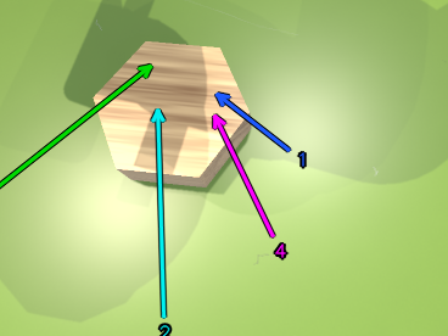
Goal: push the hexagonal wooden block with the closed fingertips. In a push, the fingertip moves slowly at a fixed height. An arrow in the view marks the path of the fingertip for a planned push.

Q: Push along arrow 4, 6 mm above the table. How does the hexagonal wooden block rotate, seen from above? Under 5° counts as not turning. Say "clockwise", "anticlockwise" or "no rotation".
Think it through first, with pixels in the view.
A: The push goes from (272, 235) to (215, 116).
In the view, it goes mostly up.
The center of mass is at (175, 113).
The push's line passes right of the center of mass.
Pushing up, right of the center of mass, turns it counterclockwise.
Answer: anticlockwise
